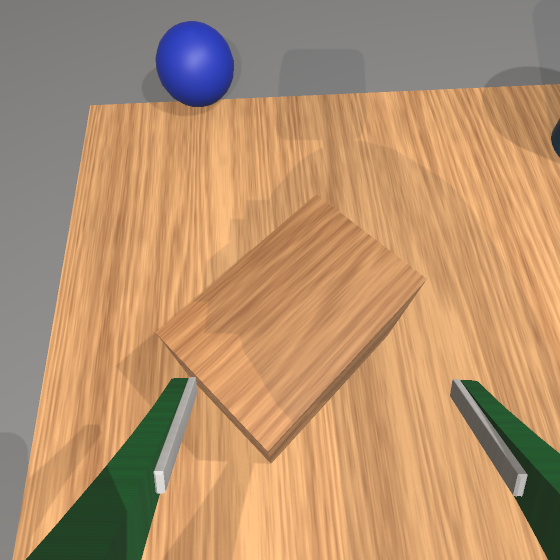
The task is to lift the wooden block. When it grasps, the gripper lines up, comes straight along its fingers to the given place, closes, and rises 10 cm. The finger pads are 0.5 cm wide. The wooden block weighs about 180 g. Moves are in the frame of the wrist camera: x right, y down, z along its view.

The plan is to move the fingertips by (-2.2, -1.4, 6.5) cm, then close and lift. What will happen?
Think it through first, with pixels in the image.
Open fingertips: (170, 305) and (323, 307)
Their height above the table: 5.9 cm
Way in: a finger hits the wooden block at (326, 321).
Answer: A finger hits the wooden block on the way in.
